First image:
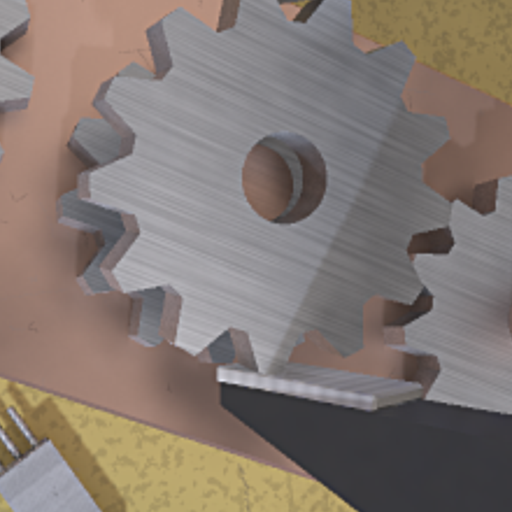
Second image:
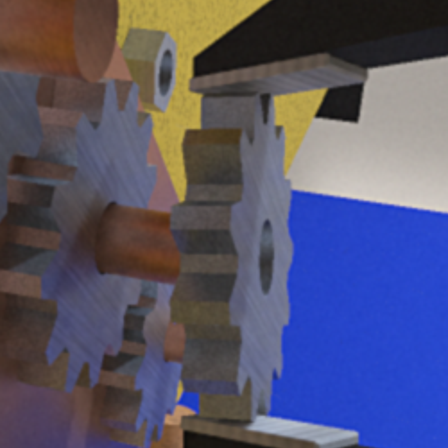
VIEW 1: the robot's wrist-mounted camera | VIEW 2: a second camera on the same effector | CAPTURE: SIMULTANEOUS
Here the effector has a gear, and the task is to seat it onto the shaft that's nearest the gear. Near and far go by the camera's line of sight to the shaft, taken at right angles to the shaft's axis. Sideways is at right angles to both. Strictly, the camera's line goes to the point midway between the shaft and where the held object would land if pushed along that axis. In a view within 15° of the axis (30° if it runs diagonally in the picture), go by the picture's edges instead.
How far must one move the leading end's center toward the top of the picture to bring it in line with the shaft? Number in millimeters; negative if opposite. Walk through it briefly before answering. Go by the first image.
Leading end at (262, 179), shaft at (255, 183)
Gap along the axis ≈ 4.2 mm
Pushed straight on, it lands at (254, 183)
Its miss has a component of 0.7 px toward the top of the picture
Scale that way ≈ 6.77 px/mm
Offset = 0.7 / 6.77 = 0.1 mm
Final answer: -0.1
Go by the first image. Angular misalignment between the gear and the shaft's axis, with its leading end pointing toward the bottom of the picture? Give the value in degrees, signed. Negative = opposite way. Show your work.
Leading end at (262, 179)
10 mm back along its center line: (290, 177)
If it were straight, that would be at (286, 167)
The difference has a component of 11.4 px toward the bottom of the picture
At about 7.48 px/mm, that's 11.4 / 7.48 = 1.5 mm
Its rear end leans asin(1.5 / 10) = 9° that way, so its leading end points toward the top of the picture
Final answer: -9
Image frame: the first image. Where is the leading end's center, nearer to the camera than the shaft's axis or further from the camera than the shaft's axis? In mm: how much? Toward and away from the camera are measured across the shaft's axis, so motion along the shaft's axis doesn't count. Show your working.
The first image: leading end at (262, 179), shaft at (255, 183)
The second image: leading end at (217, 256), shaft at (192, 252)
Let g be the gap along the axis, d the offset away from the first image's camera, and s the offset downward in the first image
s ≈ -0.1 mm
In the first image it looks 1.2 mm out along the axis: 0.34 g + 0.94 d = 1.2
In the second image it looks 4.1 mm out along the axis: 0.97 g - 0.2 d - 0.1 s = 4.1
Solving: g = 4.2 mm, d = -0.2 mm
Final answer: 0.2 mm nearer
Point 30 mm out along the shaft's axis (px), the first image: (333, 144)
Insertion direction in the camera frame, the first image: [-0.31, 0.13, 0.94]
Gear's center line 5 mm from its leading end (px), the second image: (246, 257)
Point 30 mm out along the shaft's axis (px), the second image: (374, 283)
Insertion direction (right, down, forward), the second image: [-0.97, -0.17, 0.19]
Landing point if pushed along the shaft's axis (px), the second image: (193, 252)
